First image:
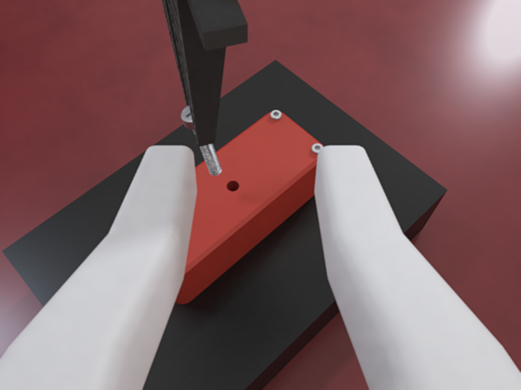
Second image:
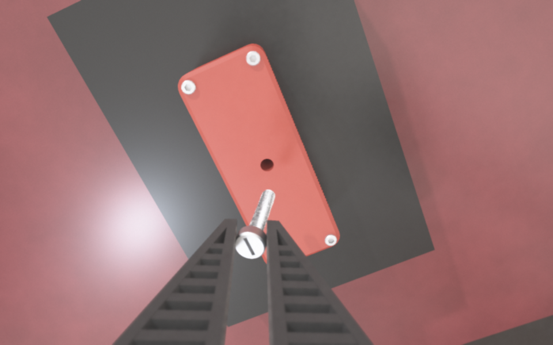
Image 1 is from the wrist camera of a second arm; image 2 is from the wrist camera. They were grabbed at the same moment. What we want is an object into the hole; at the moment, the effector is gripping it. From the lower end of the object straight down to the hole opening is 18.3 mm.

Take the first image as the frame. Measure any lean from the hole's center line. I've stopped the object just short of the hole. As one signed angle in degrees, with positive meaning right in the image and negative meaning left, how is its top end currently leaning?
-9.0°

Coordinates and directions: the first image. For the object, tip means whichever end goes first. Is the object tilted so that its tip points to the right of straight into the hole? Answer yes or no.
yes

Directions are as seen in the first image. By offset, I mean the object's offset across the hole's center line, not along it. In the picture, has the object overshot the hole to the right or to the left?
It has overshot to the left.

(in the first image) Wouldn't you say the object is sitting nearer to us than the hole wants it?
Yes

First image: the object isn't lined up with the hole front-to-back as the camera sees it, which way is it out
forward, toward the camera

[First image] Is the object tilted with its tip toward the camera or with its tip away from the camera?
It's tilted 10.1° with its tip toward the camera.

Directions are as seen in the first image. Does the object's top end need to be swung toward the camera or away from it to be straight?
The top end needs to be swung toward the camera.
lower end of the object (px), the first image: (215, 171)
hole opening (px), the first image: (232, 185)
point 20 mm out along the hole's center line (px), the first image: (231, 164)
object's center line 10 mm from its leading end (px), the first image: (210, 157)
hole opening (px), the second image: (267, 165)
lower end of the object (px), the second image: (268, 195)
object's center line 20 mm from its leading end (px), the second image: (259, 219)
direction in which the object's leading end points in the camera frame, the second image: [0.17, -0.44, 0.88]
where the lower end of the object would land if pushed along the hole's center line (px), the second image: (267, 180)
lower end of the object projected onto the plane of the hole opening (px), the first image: (218, 191)

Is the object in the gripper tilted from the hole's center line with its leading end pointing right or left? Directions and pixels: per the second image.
right

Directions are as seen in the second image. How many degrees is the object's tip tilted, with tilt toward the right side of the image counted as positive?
12.1°
